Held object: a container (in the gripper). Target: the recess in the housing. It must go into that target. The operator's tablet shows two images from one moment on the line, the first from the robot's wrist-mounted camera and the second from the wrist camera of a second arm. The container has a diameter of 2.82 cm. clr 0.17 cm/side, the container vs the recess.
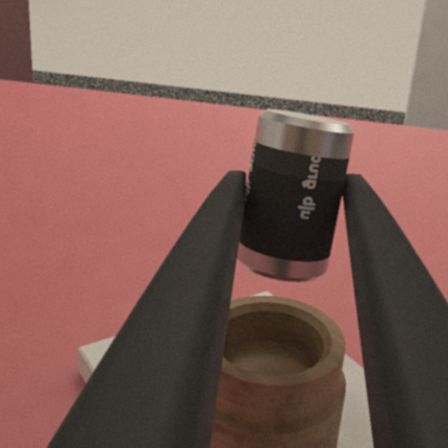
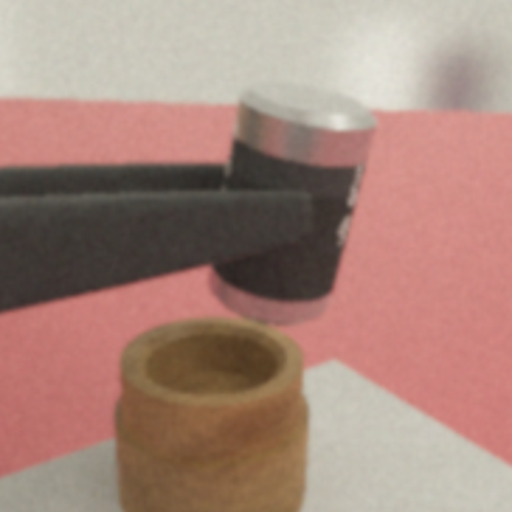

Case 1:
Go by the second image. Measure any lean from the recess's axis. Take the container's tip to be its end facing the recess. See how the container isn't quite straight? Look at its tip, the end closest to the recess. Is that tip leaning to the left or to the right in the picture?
Left
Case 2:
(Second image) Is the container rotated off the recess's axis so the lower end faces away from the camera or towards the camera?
Away
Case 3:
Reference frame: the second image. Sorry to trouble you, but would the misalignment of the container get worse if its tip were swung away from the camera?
Yes
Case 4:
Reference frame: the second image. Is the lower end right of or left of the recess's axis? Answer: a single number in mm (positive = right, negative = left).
+12.6
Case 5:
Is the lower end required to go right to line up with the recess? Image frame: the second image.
No
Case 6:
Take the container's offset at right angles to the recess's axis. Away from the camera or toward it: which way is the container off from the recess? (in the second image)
toward
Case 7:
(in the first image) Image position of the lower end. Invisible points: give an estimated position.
(280, 266)
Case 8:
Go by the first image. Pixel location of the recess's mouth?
(271, 335)
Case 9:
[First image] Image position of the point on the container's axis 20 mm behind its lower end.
(292, 203)
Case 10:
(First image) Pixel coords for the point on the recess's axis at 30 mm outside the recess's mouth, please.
(281, 242)
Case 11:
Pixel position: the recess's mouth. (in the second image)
(212, 355)
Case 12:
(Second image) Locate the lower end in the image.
(267, 297)
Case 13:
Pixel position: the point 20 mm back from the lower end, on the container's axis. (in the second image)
(284, 217)
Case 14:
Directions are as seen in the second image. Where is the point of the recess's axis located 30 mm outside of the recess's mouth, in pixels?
(212, 235)
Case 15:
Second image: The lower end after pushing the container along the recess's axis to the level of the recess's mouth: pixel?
(265, 359)
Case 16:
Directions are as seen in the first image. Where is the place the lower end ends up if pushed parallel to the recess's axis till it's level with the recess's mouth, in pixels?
(275, 311)
